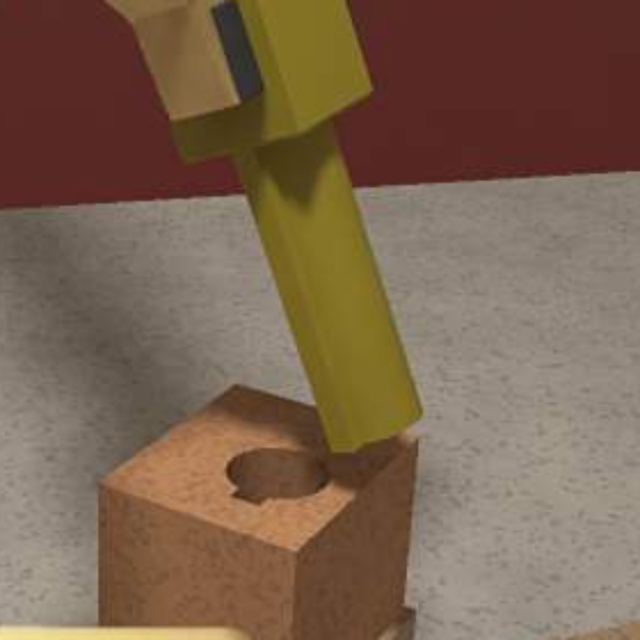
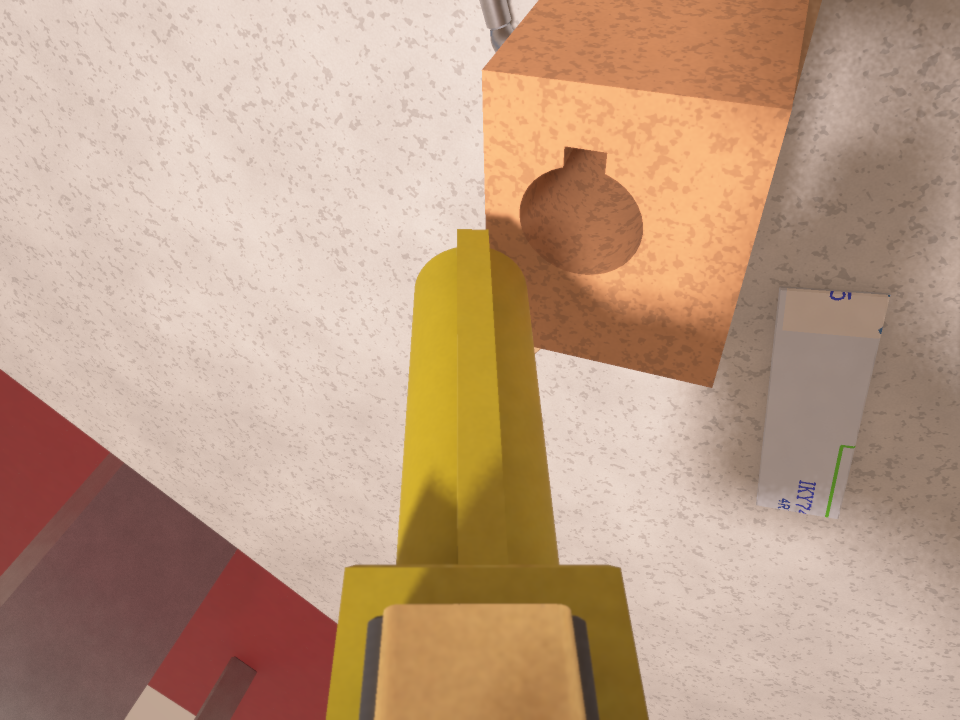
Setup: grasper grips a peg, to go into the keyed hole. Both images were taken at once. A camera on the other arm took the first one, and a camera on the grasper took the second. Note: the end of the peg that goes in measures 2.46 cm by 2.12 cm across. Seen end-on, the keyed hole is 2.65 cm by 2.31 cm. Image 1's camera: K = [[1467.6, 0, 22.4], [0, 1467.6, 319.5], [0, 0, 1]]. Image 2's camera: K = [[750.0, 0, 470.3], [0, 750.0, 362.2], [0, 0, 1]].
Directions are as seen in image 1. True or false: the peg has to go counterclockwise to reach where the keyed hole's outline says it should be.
True.

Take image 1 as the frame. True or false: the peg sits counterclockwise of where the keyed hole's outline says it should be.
False.

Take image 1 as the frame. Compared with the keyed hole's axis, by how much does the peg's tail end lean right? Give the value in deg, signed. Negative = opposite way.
-21

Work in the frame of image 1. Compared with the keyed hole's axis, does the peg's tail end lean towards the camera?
No

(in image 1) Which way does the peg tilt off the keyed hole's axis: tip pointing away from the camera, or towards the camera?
Towards

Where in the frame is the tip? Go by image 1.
(374, 423)

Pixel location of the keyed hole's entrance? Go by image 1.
(278, 472)

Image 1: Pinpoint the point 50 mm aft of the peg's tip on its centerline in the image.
(304, 208)

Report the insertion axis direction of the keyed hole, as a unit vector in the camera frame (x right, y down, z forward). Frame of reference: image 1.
[0.03, 0.92, 0.40]

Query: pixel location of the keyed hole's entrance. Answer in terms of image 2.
(579, 223)

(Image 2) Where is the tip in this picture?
(470, 293)

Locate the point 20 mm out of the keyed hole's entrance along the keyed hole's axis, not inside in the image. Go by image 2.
(548, 290)

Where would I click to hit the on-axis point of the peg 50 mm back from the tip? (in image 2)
(476, 510)

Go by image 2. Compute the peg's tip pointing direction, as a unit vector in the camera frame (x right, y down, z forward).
[-0.01, -0.67, 0.74]

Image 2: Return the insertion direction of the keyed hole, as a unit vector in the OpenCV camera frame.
[0.35, -0.67, 0.65]

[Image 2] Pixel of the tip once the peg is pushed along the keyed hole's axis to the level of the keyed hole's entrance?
(492, 254)

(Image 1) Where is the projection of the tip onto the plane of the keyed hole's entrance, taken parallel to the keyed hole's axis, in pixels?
(370, 474)
